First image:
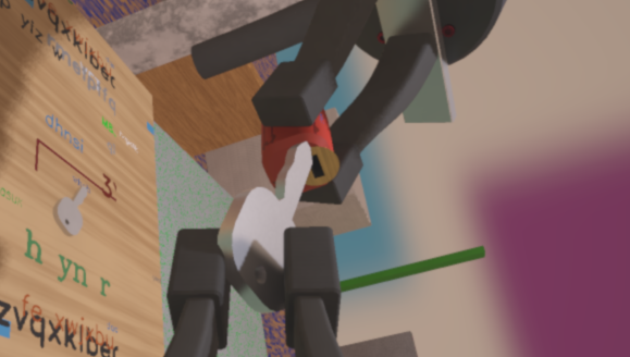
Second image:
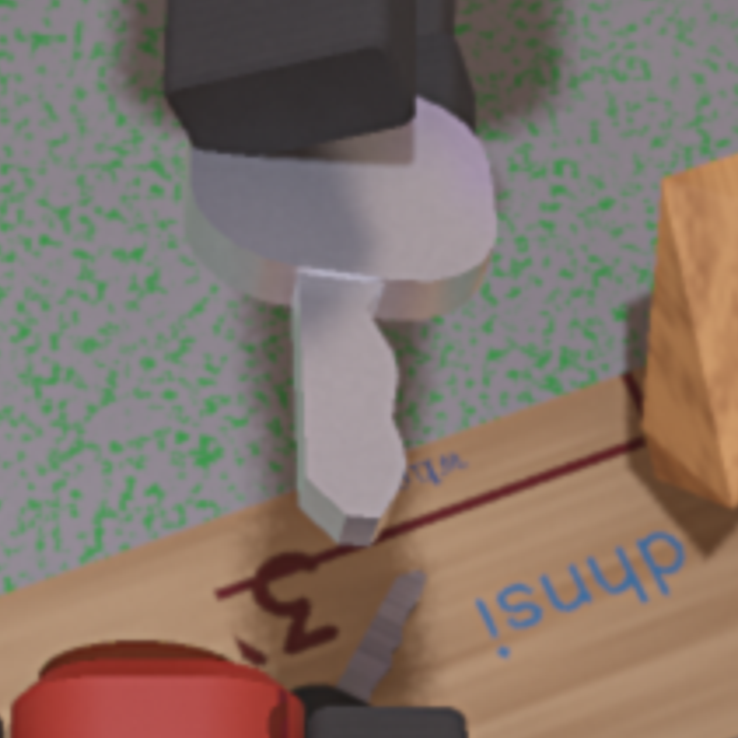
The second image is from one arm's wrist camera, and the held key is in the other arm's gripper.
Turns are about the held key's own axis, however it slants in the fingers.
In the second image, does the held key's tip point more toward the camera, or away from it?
Toward
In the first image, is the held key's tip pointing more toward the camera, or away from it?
Away
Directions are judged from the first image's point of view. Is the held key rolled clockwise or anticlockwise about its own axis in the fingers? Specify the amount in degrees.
Anticlockwise, 30 degrees
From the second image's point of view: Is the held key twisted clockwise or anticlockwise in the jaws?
Clockwise
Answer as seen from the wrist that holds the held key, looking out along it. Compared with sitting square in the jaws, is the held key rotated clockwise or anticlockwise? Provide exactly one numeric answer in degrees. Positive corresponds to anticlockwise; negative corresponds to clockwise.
+30
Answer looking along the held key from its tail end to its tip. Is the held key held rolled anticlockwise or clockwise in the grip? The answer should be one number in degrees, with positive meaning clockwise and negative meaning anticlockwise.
-30
